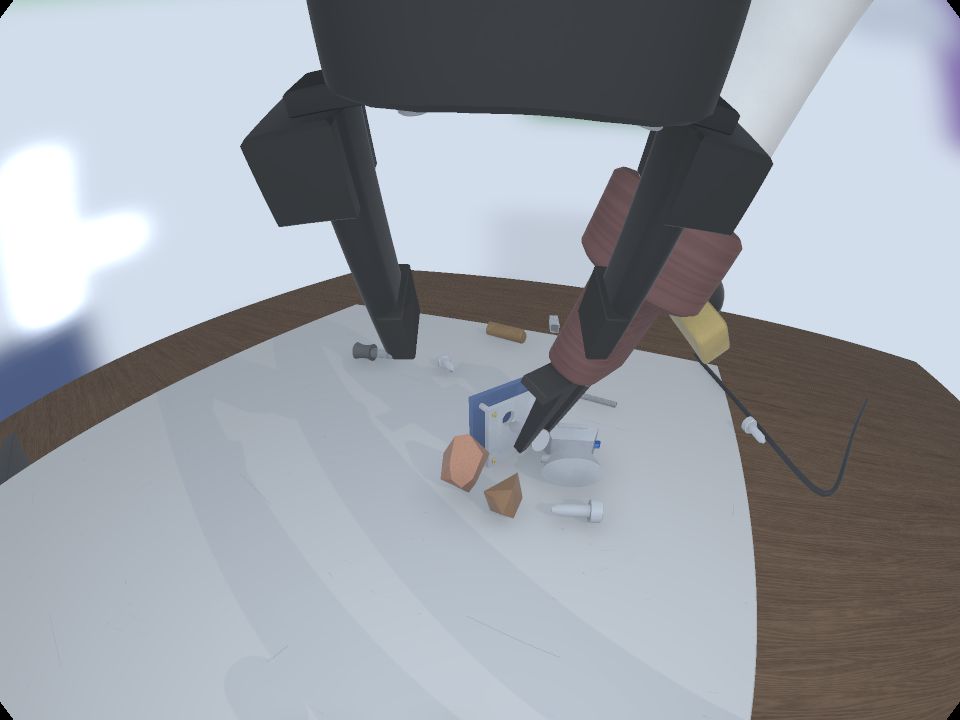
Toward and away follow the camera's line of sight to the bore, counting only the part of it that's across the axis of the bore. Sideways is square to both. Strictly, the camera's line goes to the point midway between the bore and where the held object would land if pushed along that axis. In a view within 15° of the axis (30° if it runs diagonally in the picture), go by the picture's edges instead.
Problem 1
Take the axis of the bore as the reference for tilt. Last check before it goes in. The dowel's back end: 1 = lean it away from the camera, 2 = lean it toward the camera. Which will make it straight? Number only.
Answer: 1
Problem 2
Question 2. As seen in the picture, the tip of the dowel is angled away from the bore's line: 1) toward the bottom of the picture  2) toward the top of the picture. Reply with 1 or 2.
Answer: 1
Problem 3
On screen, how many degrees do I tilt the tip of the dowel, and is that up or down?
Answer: 4.3°, up
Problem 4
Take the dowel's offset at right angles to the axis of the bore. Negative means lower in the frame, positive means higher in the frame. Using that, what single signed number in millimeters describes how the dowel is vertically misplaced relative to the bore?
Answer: -3.2 mm
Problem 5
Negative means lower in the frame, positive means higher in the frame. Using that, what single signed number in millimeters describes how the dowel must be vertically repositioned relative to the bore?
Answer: +3.2 mm
